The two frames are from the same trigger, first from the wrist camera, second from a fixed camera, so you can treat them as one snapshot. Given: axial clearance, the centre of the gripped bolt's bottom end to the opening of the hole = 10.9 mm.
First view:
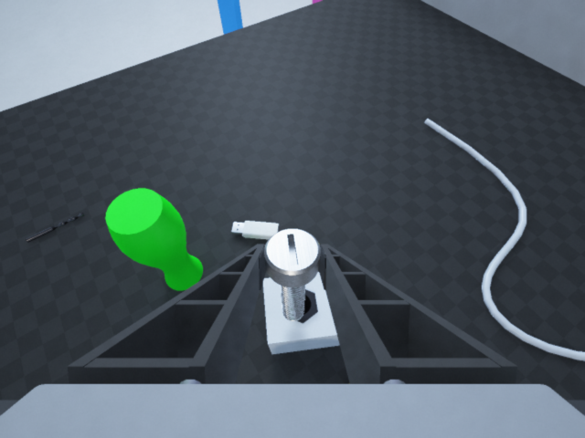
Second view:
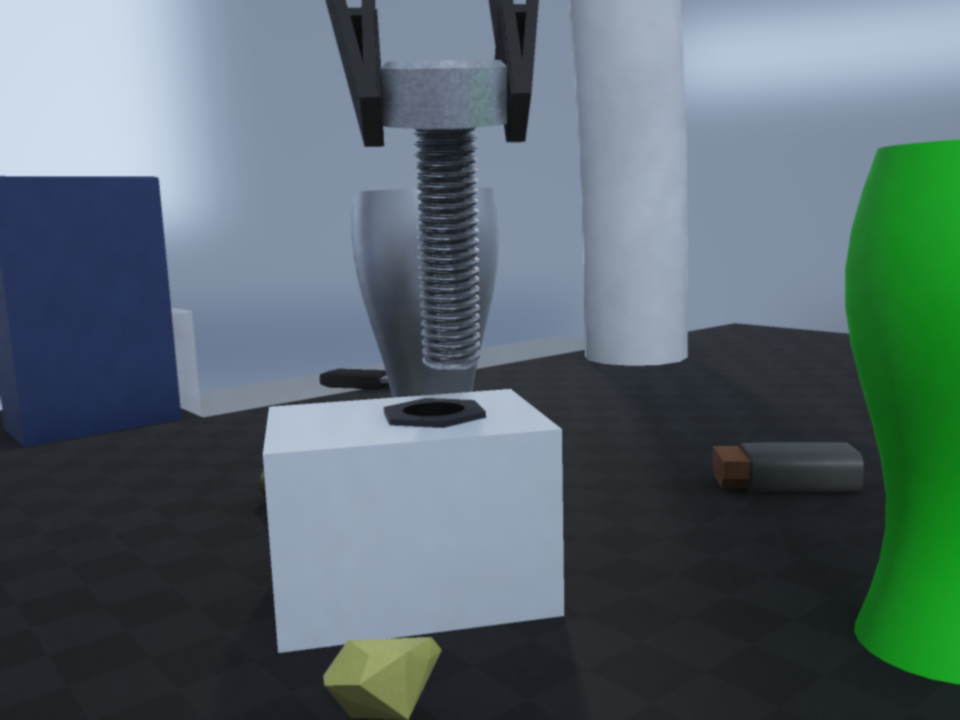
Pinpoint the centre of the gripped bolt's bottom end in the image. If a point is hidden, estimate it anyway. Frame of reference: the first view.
(293, 311)

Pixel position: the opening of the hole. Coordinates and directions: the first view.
(300, 304)

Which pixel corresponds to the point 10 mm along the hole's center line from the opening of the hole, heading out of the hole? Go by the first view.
(300, 300)

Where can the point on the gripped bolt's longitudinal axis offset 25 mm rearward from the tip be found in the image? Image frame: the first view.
(292, 294)

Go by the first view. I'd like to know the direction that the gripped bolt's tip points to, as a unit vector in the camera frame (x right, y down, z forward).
[0.01, 0.66, 0.75]

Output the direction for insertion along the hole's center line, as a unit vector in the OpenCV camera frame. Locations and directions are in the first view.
[0.01, 0.53, 0.85]

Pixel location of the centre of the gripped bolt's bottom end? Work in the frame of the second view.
(451, 361)

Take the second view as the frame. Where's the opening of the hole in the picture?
(433, 409)

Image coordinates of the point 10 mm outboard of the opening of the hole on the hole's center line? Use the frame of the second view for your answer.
(432, 371)

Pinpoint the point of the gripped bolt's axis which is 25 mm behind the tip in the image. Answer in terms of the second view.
(448, 270)

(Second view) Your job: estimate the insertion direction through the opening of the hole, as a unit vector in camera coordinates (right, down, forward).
[0.03, 0.98, 0.18]

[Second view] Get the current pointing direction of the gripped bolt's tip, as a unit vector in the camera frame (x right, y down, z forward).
[0.02, 0.94, 0.34]

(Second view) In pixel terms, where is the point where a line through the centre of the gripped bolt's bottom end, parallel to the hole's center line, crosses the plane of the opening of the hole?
(452, 401)

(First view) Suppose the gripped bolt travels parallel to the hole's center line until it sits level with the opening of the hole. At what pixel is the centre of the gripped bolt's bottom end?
(293, 315)

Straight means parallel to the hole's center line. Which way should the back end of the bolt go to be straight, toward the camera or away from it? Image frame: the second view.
Away from the camera, by 10°.

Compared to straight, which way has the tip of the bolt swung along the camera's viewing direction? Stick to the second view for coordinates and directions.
Away from the camera

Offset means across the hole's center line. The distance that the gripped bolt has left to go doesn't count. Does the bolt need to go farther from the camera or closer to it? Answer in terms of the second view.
Closer to the camera, by 8.7 mm.

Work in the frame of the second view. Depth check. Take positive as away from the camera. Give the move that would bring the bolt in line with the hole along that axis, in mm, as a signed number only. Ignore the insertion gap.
-8.7

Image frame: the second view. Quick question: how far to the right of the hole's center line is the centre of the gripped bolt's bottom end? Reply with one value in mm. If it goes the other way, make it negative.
5.2

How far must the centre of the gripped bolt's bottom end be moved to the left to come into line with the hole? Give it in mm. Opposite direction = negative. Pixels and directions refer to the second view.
5.2

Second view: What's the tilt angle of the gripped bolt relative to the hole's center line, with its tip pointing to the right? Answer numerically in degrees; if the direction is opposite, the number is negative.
0
